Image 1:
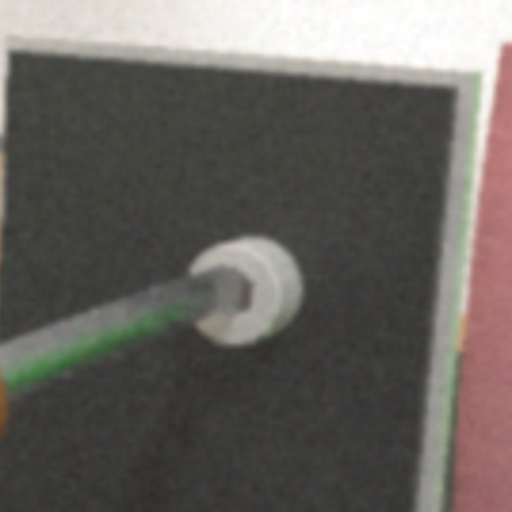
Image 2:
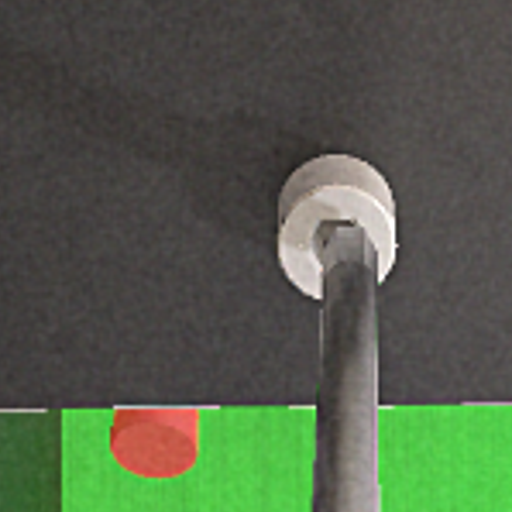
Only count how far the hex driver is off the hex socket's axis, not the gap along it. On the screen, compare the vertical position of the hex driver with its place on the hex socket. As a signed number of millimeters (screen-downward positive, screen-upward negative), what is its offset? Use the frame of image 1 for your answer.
-1.8 mm

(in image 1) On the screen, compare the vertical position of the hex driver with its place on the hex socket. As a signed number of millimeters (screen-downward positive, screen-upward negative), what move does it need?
+1.8 mm
